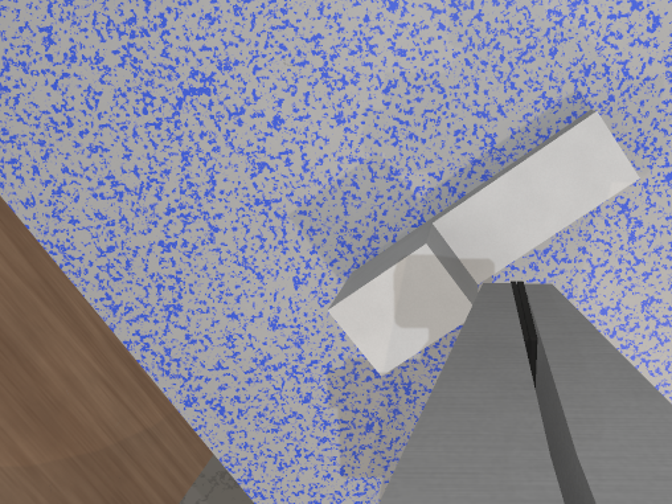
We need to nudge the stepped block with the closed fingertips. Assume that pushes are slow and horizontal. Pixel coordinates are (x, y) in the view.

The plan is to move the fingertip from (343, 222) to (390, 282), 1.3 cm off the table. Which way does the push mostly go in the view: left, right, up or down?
down

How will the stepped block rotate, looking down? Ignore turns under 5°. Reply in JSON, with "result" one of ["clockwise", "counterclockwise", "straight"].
{"result": "counterclockwise"}
